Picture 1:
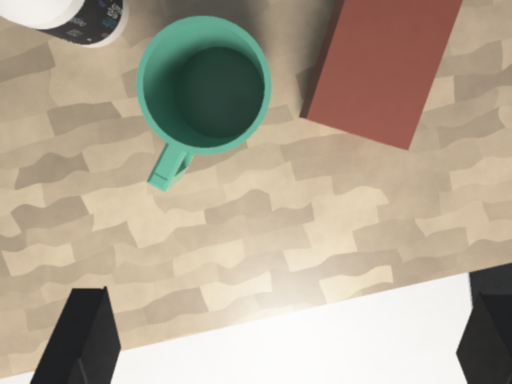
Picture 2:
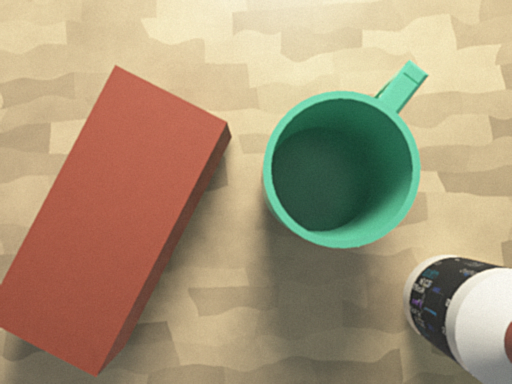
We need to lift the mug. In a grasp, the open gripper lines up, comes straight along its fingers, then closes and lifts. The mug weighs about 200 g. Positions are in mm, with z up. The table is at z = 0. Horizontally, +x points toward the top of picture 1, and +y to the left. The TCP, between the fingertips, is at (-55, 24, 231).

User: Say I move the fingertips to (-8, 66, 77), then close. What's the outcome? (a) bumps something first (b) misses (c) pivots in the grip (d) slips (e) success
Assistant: e

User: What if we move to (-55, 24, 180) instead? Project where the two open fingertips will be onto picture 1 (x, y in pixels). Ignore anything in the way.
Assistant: (156, 259) and (407, 262)

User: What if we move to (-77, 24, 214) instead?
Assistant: (135, 363) and (436, 368)
